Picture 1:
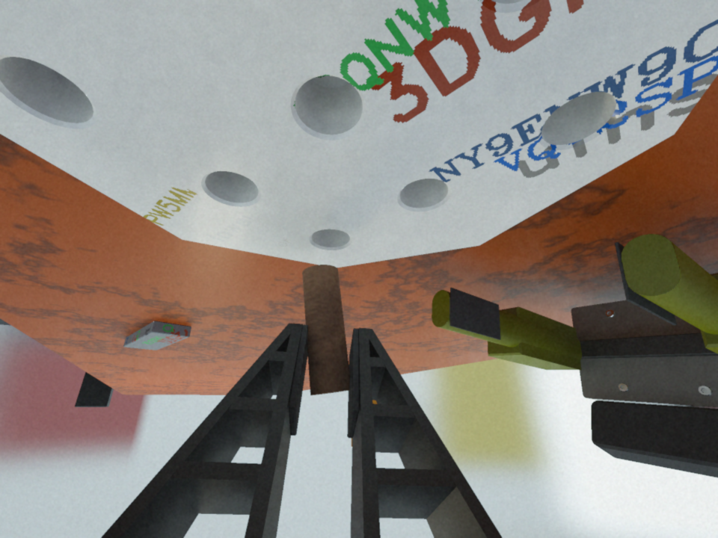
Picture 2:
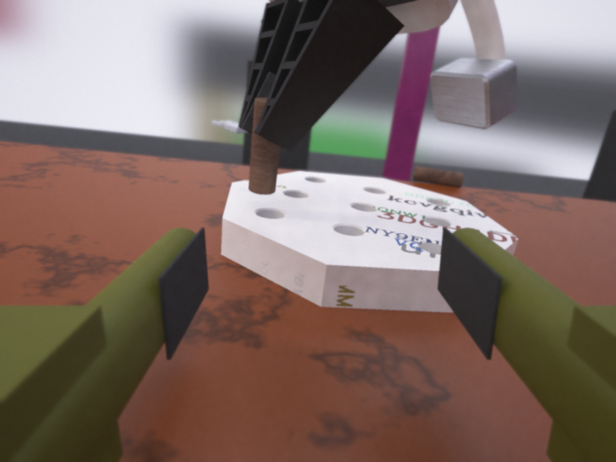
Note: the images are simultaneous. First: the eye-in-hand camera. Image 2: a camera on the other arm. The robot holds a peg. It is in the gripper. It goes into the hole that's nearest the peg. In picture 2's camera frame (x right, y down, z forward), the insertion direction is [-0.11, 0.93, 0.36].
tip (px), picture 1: (320, 271)
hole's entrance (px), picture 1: (330, 240)
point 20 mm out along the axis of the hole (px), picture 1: (329, 295)
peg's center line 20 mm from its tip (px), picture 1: (325, 330)
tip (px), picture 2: (262, 189)
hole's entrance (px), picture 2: (270, 213)
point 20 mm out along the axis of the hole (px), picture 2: (274, 169)
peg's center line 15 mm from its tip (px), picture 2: (264, 157)
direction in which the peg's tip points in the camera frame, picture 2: [-0.13, 0.88, 0.46]
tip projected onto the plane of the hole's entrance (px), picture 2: (260, 211)
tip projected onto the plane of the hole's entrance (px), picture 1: (321, 245)

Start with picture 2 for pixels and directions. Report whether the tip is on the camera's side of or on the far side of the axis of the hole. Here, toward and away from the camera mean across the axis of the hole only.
far side

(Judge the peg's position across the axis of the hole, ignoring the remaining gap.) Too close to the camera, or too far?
Too far.

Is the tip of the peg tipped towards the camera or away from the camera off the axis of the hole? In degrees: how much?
7° away

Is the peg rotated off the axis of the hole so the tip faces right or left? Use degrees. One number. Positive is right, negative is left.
-1

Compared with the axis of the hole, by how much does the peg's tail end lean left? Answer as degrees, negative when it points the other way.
-1

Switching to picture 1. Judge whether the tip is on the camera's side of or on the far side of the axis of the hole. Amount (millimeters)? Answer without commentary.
3.7 mm to the far side

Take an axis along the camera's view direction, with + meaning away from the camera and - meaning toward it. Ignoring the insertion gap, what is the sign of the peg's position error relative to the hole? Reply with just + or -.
+

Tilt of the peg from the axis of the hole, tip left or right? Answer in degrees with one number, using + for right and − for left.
-7

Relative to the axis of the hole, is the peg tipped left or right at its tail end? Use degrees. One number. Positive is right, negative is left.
7
